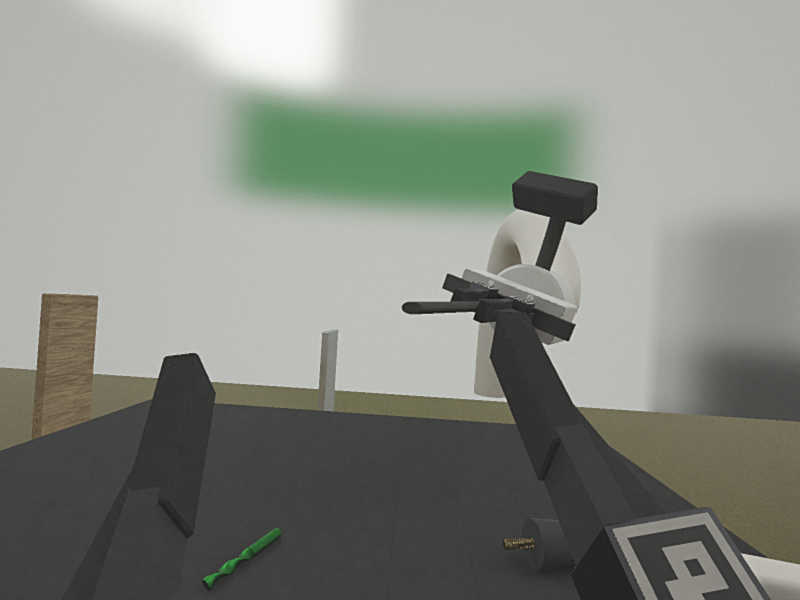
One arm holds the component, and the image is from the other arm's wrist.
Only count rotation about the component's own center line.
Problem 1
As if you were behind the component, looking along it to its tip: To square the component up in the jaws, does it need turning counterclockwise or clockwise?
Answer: Counterclockwise
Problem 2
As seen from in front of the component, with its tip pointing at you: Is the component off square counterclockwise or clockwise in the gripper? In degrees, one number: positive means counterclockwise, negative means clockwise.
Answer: 19
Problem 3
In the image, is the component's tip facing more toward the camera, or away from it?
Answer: Toward
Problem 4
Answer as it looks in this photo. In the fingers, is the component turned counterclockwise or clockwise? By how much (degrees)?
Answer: Counterclockwise, 19°
